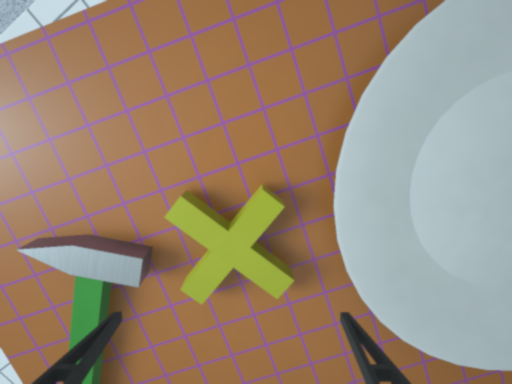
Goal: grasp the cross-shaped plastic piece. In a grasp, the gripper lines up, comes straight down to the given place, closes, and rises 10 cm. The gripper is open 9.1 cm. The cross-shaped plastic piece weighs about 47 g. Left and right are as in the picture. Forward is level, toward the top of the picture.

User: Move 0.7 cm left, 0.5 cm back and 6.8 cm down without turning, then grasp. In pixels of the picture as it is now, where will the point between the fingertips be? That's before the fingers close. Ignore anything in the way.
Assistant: (227, 256)

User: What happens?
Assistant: The fingers miss it, and close on air.

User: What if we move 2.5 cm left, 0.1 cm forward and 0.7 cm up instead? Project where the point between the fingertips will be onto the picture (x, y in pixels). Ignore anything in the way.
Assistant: (166, 324)

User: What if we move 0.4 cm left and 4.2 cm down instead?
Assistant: (229, 268)

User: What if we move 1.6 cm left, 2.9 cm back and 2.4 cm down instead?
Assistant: (204, 337)

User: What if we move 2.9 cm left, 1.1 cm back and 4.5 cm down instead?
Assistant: (186, 285)
